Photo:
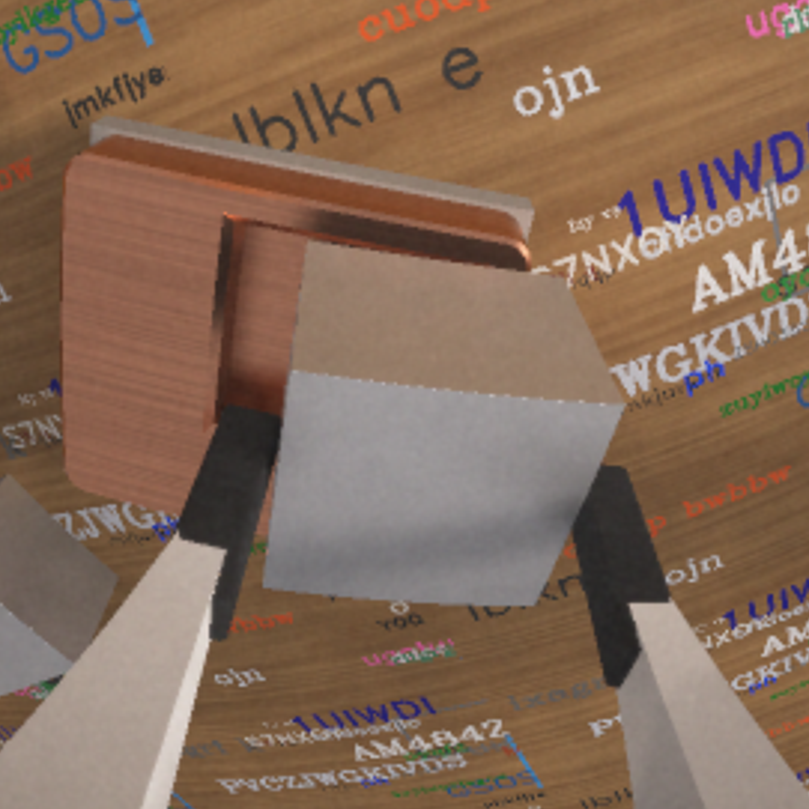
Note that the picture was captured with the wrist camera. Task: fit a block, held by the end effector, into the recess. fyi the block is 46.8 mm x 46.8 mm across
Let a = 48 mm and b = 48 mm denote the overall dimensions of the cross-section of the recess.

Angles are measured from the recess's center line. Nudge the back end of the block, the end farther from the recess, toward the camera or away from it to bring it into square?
Toward the camera
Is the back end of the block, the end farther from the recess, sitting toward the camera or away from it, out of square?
Away from it
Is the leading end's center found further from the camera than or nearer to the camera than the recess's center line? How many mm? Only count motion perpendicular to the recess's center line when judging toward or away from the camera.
nearer, 4.1 mm
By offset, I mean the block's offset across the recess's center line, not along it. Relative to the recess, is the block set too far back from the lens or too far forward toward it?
Too far forward toward the lens, 4.1 mm.
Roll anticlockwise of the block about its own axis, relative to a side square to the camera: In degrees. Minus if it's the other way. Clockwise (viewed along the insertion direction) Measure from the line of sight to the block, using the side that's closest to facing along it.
-16
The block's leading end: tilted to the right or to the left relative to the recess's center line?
left
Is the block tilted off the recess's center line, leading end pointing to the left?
yes
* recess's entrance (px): x=337, y=358
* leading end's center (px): x=413, y=366
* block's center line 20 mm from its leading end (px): x=421, y=434
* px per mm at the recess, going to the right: 5.0
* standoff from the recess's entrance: 6.2 mm
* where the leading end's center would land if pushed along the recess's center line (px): x=414, y=350
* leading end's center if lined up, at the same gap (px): x=333, y=374
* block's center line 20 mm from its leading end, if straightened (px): x=411, y=427
